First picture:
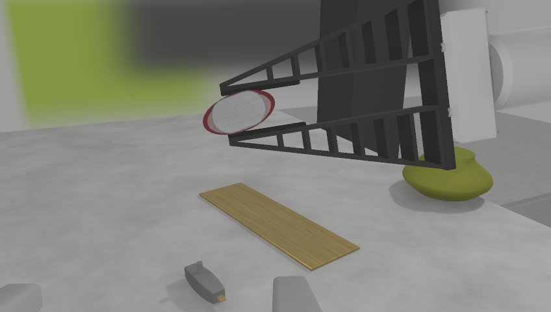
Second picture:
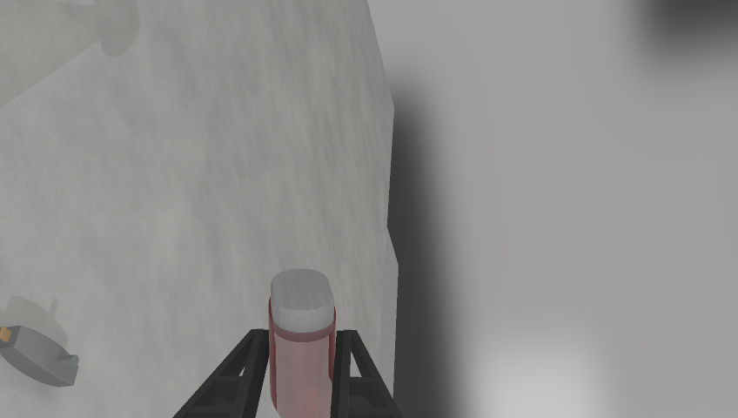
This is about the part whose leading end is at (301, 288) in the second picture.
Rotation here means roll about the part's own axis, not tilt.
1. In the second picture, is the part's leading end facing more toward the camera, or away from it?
toward

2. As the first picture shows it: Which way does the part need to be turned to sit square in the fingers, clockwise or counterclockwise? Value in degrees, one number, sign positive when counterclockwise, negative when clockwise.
-11

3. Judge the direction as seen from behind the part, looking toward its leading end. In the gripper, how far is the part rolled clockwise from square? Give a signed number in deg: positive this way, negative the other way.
+11
